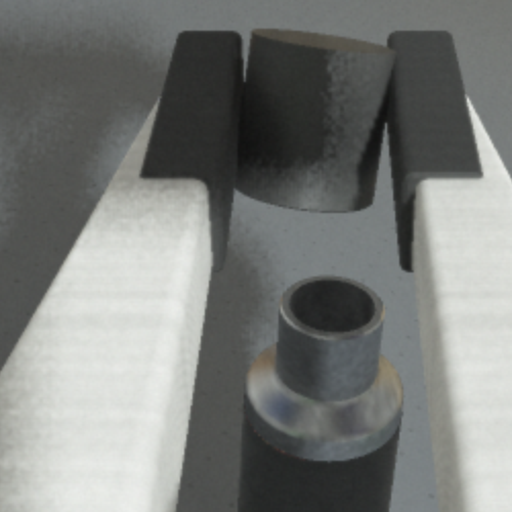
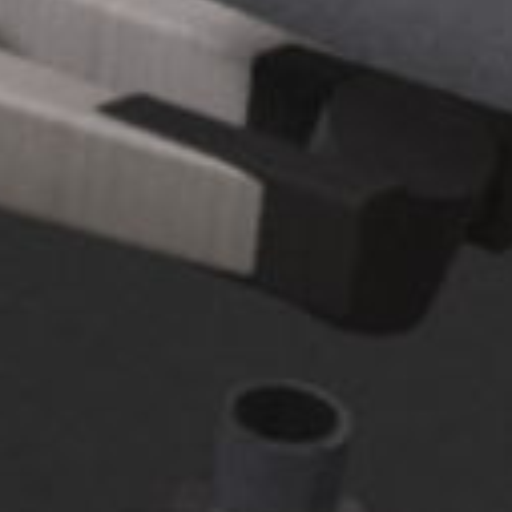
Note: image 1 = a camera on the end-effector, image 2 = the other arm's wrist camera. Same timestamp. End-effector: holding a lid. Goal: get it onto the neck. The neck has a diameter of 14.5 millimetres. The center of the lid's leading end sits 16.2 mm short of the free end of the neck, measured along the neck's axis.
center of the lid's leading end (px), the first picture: (302, 192)
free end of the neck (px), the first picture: (332, 305)
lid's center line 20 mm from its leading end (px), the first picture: (323, 43)
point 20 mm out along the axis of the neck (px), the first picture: (344, 178)
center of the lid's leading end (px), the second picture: (349, 274)
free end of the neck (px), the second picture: (286, 413)
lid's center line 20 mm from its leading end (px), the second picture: (410, 137)
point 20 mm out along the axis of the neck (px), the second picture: (309, 251)
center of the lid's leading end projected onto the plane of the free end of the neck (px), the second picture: (329, 404)
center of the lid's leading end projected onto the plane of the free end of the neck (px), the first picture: (294, 293)
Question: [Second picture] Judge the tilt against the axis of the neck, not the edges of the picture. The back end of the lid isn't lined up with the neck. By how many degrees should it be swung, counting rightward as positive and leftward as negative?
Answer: -12°
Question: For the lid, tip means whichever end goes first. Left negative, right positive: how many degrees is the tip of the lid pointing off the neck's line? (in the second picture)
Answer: -12°
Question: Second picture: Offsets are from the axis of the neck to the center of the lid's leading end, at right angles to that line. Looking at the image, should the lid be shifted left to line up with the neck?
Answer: Yes
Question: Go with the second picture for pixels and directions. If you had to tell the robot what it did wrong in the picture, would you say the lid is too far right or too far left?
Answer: I'd say it's too far right.
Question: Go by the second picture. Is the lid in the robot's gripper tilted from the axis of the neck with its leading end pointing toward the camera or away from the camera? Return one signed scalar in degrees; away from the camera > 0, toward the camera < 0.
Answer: 12
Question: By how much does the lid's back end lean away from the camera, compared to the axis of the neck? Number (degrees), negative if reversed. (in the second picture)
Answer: -12
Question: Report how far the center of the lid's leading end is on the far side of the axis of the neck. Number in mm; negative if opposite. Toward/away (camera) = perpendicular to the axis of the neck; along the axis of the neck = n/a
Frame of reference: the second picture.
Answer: 3
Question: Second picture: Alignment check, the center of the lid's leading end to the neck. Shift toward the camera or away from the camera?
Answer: toward
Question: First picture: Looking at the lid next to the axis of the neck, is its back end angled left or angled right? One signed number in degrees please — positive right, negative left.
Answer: 3
